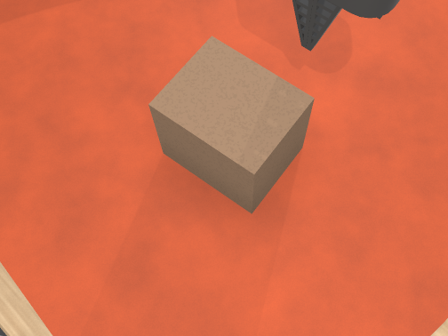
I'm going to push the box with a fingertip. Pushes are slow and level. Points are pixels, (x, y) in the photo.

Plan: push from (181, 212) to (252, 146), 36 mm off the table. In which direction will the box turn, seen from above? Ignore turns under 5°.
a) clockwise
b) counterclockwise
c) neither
b
